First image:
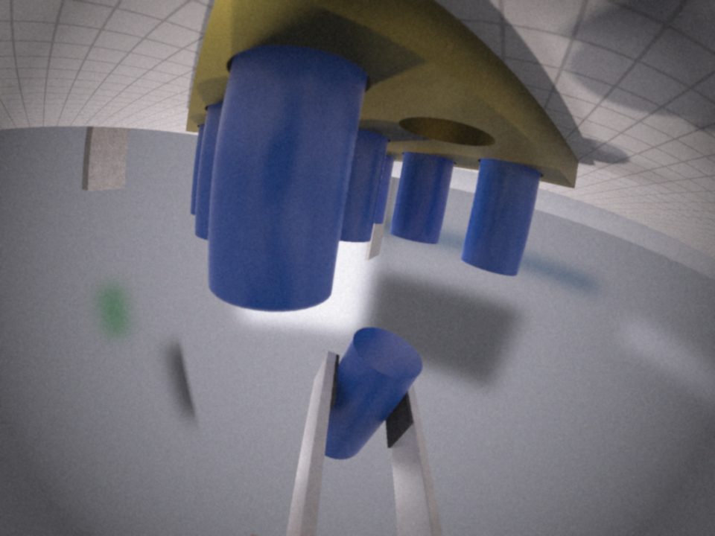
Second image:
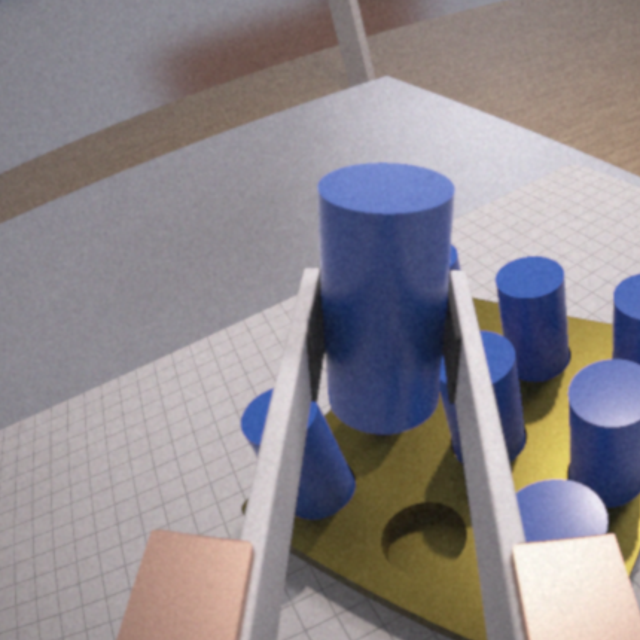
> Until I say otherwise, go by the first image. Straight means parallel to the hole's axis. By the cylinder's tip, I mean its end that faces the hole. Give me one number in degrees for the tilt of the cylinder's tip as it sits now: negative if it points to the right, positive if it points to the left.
-14°
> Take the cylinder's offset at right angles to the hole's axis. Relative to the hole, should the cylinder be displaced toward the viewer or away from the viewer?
Away from the viewer
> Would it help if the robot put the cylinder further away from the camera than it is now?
Yes
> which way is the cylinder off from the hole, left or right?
left
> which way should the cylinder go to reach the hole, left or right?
right
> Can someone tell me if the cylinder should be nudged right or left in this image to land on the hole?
It should be nudged right.
